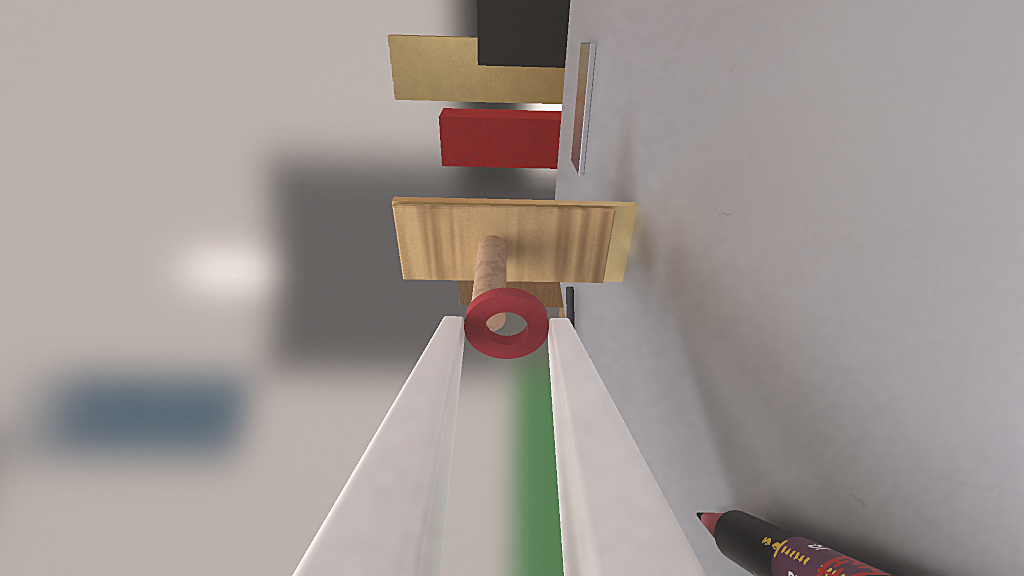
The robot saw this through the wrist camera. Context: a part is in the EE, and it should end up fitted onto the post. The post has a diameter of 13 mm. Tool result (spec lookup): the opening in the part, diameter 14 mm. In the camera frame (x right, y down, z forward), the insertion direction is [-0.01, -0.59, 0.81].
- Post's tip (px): [487, 318]
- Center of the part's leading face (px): [506, 320]
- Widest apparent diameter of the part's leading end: 83 px
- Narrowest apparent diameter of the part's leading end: 62 px
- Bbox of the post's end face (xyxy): [469, 304, 505, 331]
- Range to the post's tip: 16.6 cm
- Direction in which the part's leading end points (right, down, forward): [-0.01, -0.60, 0.80]
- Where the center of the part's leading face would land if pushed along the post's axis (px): [507, 298]

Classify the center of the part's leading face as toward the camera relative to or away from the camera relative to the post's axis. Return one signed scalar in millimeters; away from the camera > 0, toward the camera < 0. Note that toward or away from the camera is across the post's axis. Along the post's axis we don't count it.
-9.7

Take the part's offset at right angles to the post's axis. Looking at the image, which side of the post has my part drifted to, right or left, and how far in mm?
Right, 6.6 mm
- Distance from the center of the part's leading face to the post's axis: 11.7 mm
